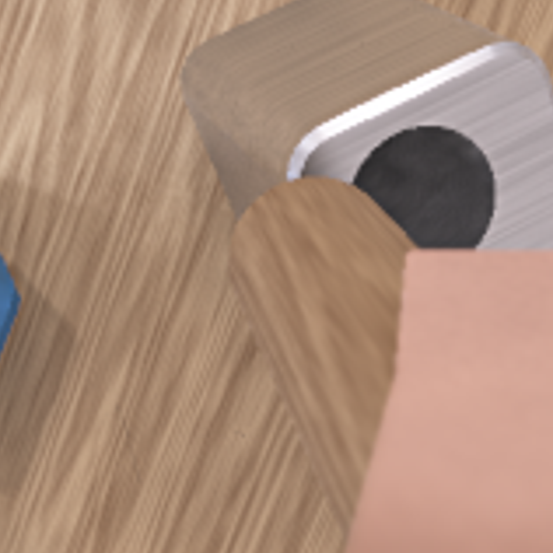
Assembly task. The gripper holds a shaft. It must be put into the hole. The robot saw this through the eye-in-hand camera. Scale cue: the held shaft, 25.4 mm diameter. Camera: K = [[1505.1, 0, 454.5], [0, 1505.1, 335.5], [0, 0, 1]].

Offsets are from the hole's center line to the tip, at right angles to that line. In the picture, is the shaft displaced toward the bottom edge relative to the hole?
Yes
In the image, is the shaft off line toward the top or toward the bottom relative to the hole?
Toward the bottom
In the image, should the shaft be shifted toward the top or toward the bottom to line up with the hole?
Toward the top
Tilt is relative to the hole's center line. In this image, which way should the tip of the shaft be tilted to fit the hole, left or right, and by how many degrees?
Left, 8 degrees
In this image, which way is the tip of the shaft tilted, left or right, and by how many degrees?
Right, 8 degrees
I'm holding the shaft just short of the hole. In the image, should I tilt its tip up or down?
Up
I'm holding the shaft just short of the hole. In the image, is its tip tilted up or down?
Down
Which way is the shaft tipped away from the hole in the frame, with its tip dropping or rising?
dropping
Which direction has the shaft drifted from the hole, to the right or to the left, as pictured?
It has drifted to the left.
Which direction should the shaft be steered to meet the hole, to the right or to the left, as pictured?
It should be steered to the right.
